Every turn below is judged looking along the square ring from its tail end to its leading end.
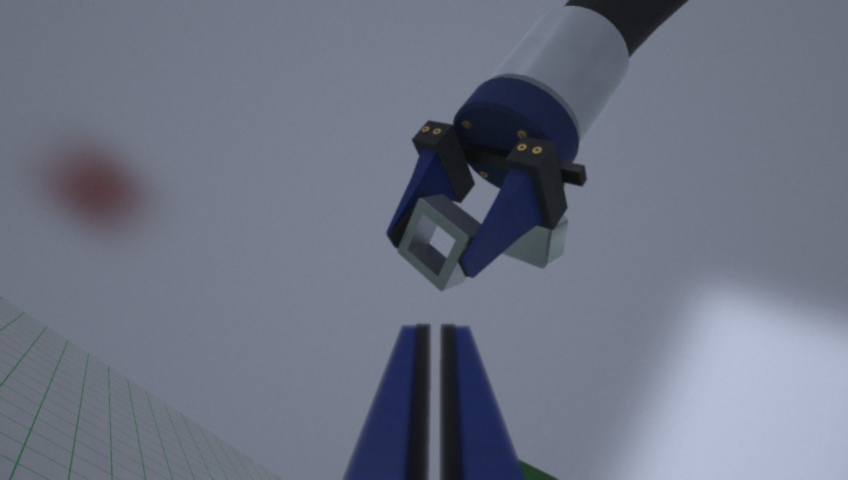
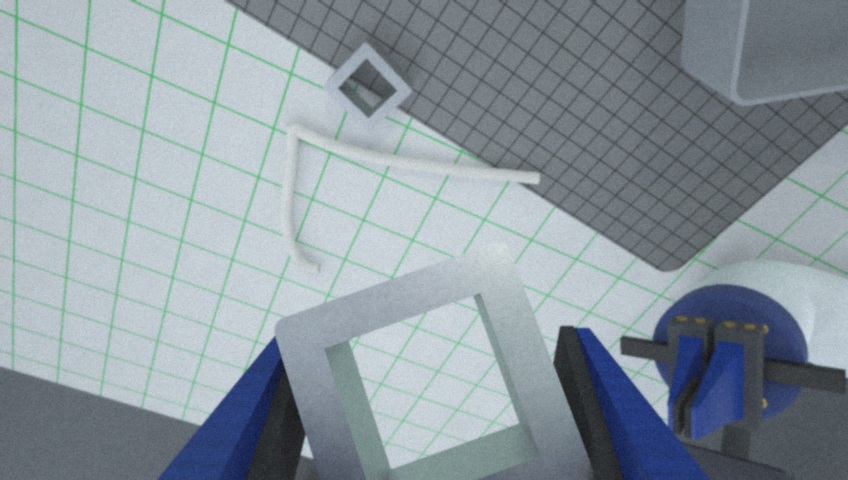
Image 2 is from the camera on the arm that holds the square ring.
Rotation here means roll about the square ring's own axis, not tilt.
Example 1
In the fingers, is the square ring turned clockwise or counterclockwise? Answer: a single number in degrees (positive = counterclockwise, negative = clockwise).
20
